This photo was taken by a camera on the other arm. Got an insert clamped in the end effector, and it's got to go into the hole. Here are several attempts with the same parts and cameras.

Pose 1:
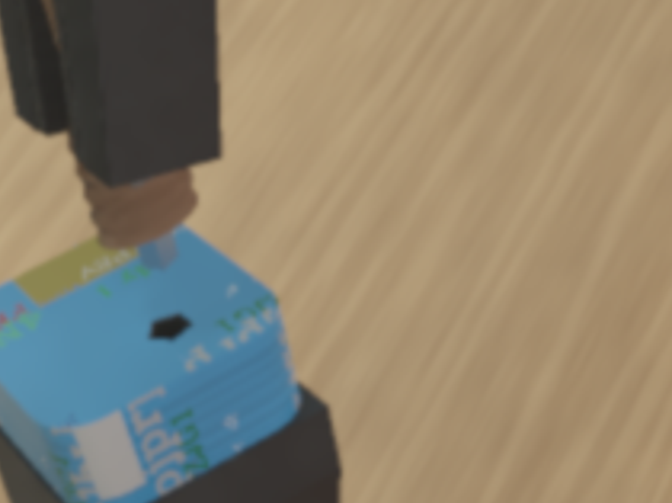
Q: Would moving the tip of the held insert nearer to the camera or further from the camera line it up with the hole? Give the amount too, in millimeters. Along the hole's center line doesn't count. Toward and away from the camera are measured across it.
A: 0.9 mm nearer

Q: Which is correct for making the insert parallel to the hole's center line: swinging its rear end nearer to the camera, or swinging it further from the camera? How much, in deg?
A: 8 deg further
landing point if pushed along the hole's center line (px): [178, 320]
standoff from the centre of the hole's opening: 8.2 mm

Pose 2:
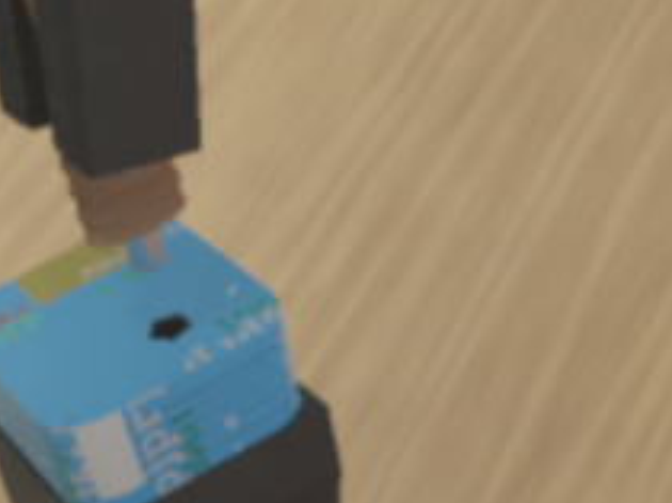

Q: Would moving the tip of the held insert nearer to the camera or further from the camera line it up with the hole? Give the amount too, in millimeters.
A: 0.0 mm

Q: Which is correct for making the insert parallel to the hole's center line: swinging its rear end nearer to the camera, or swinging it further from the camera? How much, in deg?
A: 0 deg
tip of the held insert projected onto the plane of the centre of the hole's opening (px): [169, 327]
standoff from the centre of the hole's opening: 8.5 mm

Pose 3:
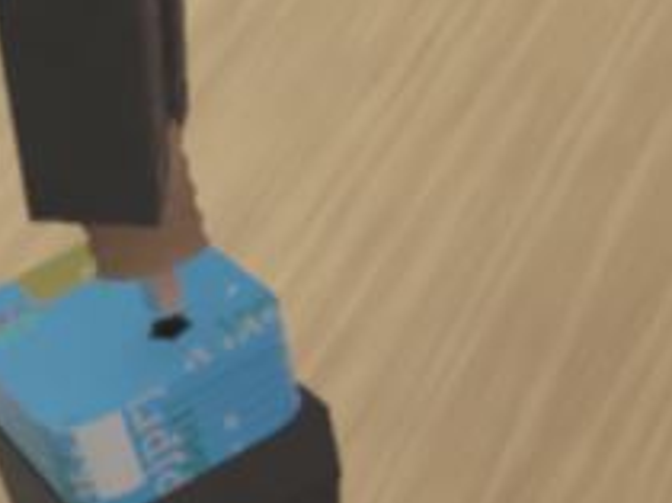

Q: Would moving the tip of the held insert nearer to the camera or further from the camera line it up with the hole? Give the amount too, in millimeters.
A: 9.6 mm further

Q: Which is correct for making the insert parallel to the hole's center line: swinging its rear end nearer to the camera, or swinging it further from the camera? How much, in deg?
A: 3 deg nearer
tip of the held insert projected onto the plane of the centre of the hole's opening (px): [186, 370]
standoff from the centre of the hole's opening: 8.7 mm

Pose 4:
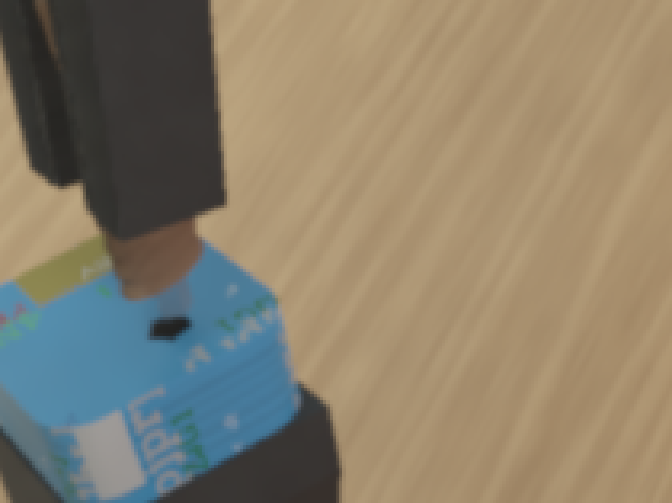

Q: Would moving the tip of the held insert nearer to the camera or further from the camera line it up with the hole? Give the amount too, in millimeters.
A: 0.4 mm nearer

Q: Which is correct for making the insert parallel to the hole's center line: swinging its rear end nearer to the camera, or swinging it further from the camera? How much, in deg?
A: 1 deg further
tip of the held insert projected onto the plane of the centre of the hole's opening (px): [179, 322]
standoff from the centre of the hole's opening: 1.8 mm

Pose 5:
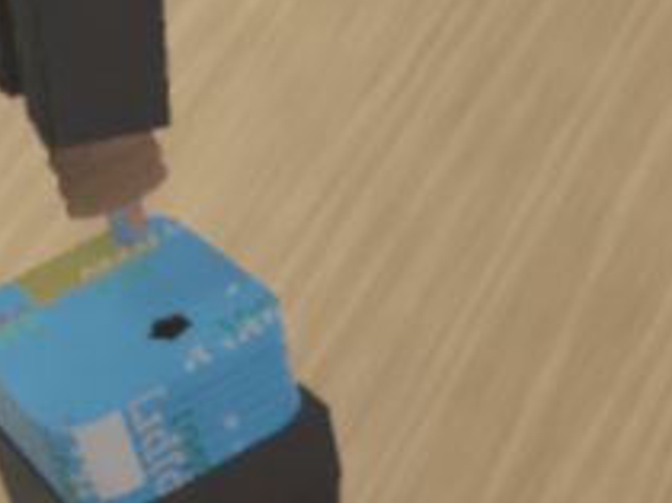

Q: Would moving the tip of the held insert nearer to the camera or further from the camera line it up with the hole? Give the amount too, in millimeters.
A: 3.1 mm nearer

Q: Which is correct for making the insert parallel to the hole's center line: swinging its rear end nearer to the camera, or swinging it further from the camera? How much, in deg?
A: 2 deg nearer
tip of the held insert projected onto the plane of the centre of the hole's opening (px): [157, 316]
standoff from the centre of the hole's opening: 10.5 mm

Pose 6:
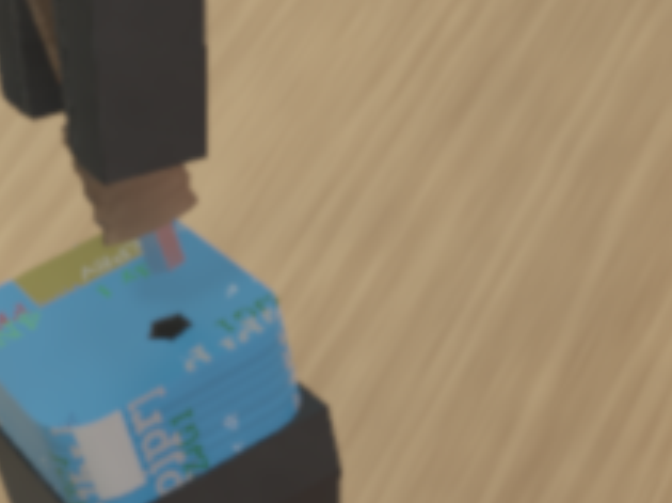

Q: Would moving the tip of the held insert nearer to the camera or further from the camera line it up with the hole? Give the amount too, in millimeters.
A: 4.7 mm nearer

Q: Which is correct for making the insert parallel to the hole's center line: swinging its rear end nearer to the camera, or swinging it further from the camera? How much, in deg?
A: 12 deg nearer
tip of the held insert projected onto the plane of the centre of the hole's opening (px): [178, 302]
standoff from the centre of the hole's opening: 4.9 mm
